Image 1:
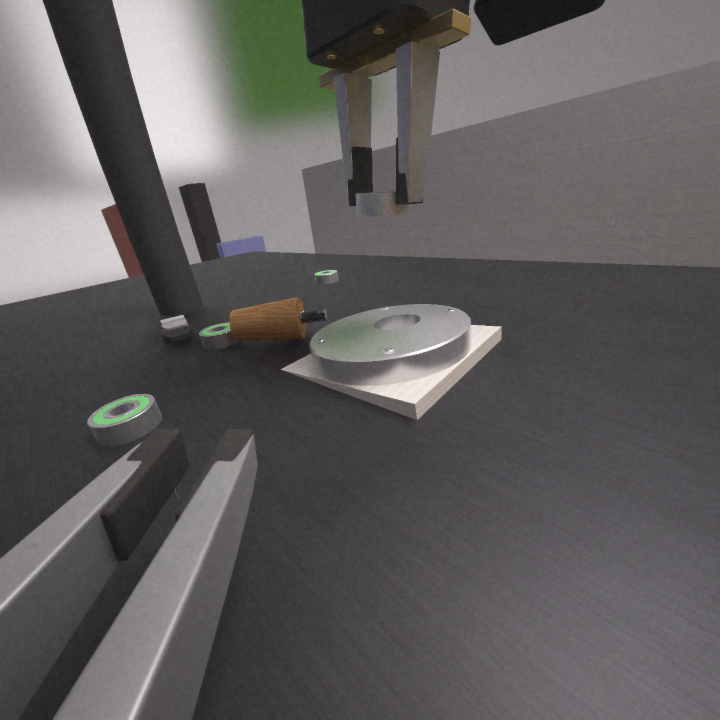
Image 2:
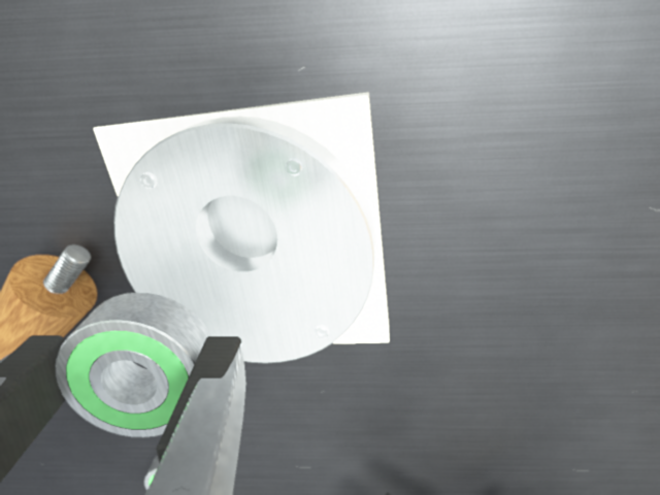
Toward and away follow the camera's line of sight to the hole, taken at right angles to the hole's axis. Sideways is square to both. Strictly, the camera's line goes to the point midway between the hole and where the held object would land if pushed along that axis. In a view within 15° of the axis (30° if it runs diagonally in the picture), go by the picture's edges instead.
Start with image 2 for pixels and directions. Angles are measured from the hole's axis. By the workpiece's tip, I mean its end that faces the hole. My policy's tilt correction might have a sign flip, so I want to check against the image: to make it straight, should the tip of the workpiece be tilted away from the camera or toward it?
The tip should be tilted toward the camera.
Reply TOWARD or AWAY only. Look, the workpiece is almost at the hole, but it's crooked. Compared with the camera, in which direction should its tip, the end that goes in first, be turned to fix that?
TOWARD
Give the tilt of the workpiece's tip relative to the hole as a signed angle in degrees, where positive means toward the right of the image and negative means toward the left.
-3°
